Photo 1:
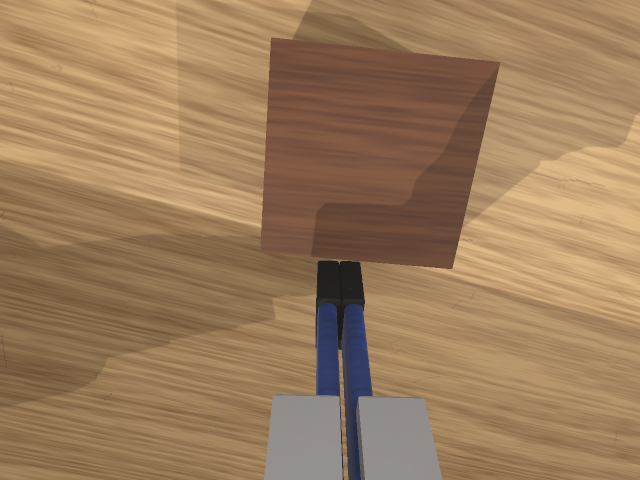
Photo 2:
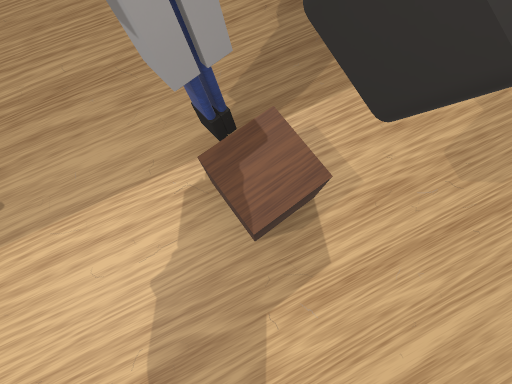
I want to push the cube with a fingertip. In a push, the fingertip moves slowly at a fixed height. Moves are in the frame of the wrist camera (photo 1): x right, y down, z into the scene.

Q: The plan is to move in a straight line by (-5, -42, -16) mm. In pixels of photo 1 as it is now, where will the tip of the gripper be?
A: (324, 167)

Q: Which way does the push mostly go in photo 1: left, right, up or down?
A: up

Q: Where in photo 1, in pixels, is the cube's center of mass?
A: (360, 148)

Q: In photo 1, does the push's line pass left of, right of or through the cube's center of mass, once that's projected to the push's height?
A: Left of it

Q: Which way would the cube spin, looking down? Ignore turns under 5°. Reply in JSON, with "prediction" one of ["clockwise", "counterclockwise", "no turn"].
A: {"prediction": "clockwise"}
